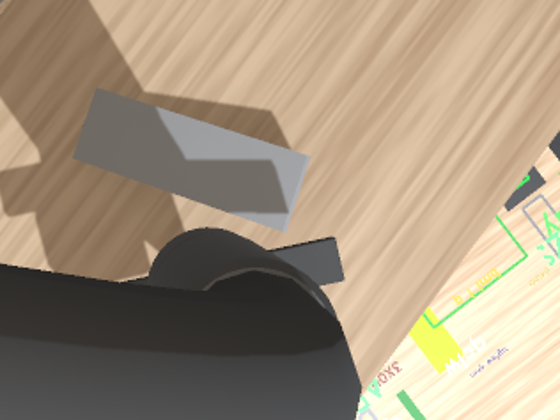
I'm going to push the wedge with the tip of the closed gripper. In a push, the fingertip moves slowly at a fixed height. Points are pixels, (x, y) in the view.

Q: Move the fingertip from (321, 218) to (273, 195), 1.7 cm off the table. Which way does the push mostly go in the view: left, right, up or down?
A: left

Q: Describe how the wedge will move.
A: It slides along with almost no turn.
